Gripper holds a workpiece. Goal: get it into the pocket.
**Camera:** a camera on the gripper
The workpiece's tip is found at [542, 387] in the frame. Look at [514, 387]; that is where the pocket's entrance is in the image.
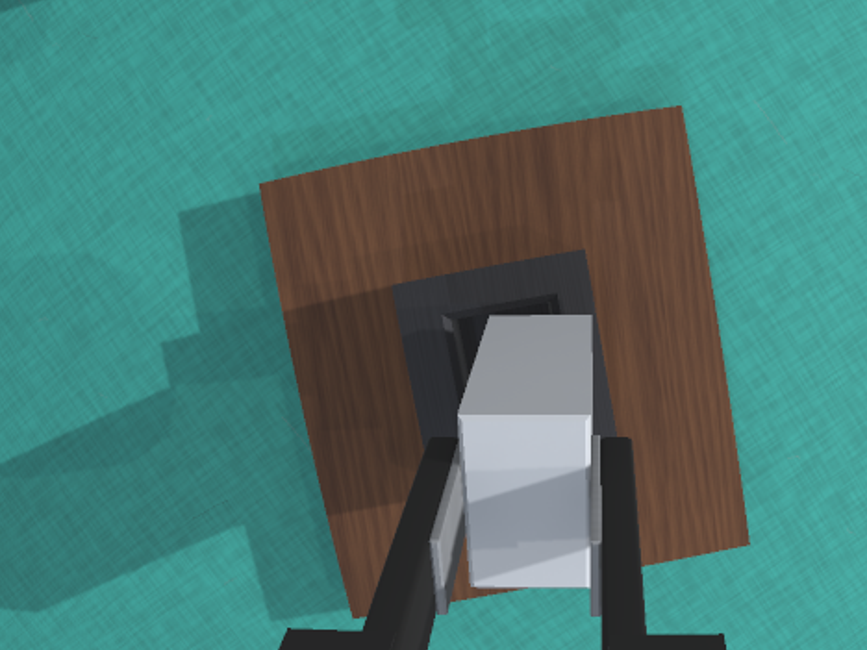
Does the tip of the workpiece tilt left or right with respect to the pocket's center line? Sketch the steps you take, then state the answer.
Tip at [542, 387]
50 mm back along its center line: [530, 481]
If it were straight, that would be at [550, 419]
The difference has a component of 20.3 px left
At about 4.87 px/mm, that's 20.3 / 4.87 = 4.2 mm
Its back end leans asin(4.2 / 50) = 5° that way, so its tip points right
Answer: right
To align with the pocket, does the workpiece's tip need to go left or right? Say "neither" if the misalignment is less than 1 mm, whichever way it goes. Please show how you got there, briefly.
Tip at [542, 387], pocket at [514, 387]
Gap along the axis ≈ 6.1 mm
Pushed straight in, it lands at [541, 384]
Its miss has a component of 27.1 px right
Scale that way ≈ 3.83 px/mm
Offset = 27.1 / 3.83 = 7.1 mm
Answer: left
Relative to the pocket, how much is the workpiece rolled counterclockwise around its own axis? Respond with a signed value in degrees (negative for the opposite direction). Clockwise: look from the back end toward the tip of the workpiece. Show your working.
Across its tip, its midline runs from [496, 388] to [588, 387]
Matched to the pocket, that would run from [497, 394] to [587, 381]
So it's rolled about 9° clockwise
Answer: -9
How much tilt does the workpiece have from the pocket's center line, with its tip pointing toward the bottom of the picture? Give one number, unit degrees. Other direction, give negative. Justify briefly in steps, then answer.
Tip at [542, 387]
50 mm back along its center line: [530, 481]
If it were straight, that would be at [550, 419]
The difference has a component of 62.9 px toward the bottom of the picture
At about 4.78 px/mm, that's 62.9 / 4.78 = 13.2 mm
Its back end leans asin(13.2 / 50) = 15° that way, so its tip points toward the top of the picture
Answer: -15
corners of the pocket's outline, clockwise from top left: [450, 320], [550, 301], [577, 453], [480, 471]
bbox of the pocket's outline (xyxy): [450, 301, 577, 471]
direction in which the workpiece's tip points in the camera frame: [0.00, -0.44, 0.90]
